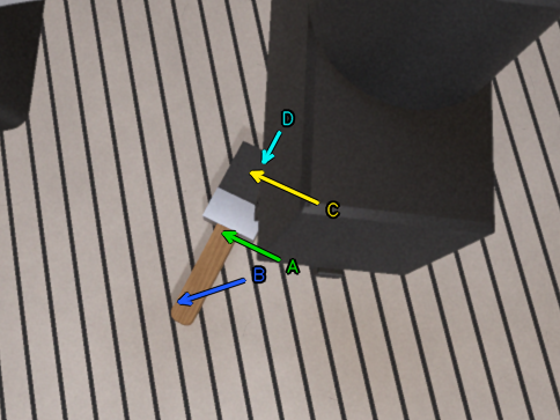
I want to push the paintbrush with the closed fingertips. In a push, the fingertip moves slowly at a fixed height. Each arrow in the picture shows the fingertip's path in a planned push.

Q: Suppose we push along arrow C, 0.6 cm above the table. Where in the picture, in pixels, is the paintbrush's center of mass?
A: (231, 222)

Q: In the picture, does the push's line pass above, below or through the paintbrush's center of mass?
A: Above it

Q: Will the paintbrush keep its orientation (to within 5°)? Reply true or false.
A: false
